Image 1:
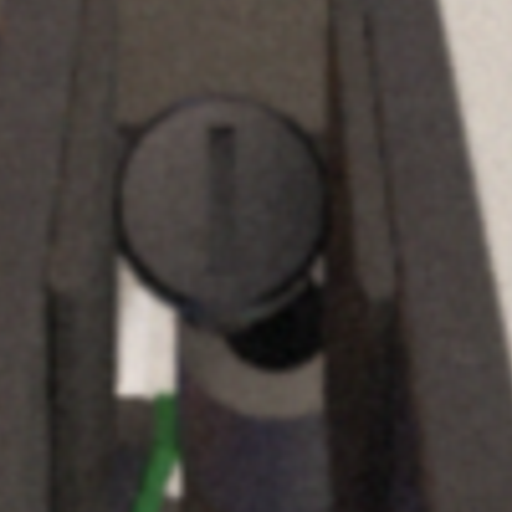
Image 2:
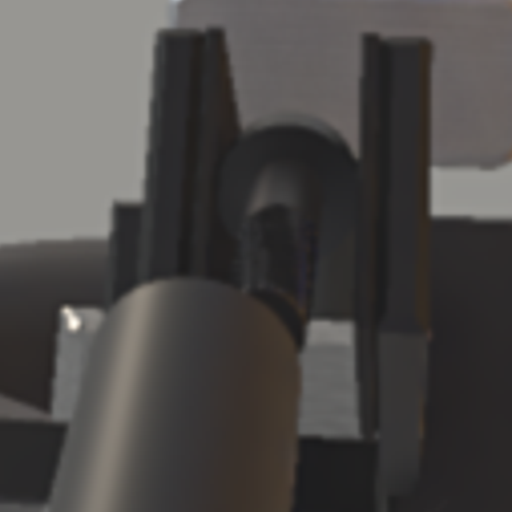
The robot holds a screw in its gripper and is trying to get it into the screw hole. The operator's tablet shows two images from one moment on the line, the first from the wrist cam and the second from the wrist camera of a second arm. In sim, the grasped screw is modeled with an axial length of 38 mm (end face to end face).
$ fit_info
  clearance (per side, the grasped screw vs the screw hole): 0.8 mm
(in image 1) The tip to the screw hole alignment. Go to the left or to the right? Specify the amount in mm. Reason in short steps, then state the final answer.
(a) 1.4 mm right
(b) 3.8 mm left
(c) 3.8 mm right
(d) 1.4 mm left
Tip at (217, 289), screw hole at (275, 317)
Gap along the axis ≈ 5.9 mm
Pushed straight in, it lands at (217, 320)
Its miss has a component of 58.6 px to the left
Scale that way ≈ 15.34 px/mm
Offset = 58.6 / 15.34 = 3.8 mm
Final answer: c

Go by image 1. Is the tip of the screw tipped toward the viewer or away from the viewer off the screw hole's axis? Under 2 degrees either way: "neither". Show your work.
Tip at (217, 289)
30 mm back along its center line: (220, 223)
If it were straight, that would be at (217, 99)
The difference has a component of 118.1 px toward the viewer
At about 17.17 px/mm, that's 118.1 / 17.17 = 6.9 mm
Its tail end leans asin(6.9 / 30) = 13° that way, so its tip points away from the viewer
Final answer: away

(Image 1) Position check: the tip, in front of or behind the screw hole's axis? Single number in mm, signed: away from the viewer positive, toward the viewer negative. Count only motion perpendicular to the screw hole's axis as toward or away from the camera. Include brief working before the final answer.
Tip at (217, 289), screw hole at (275, 317)
Gap along the axis ≈ 5.9 mm
Pushed straight in, it lands at (217, 320)
Its miss has a component of 5.0 px toward the viewer
Scale that way ≈ 14.68 px/mm
Offset = 5.0 / 14.68 = 0.3 mm
Final answer: -0.3

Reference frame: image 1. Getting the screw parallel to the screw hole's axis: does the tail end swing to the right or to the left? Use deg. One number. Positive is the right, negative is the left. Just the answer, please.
-1
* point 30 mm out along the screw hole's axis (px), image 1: (285, 138)
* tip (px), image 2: (262, 330)
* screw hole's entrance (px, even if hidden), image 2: (194, 374)
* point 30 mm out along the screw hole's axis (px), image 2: (233, 151)
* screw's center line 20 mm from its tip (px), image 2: (278, 243)
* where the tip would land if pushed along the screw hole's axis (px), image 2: (255, 381)
